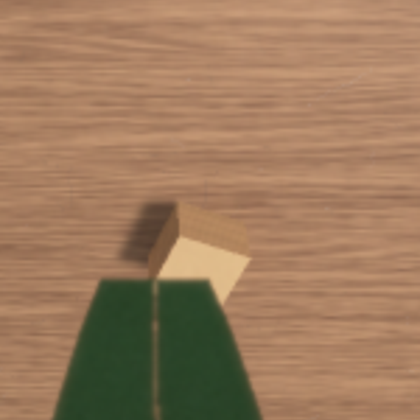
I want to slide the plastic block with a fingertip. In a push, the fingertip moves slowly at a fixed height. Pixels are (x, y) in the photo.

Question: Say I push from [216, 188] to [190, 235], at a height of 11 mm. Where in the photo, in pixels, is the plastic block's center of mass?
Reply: [197, 257]

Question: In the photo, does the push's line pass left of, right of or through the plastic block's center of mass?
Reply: Left of it

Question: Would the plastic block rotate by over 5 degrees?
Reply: Yes
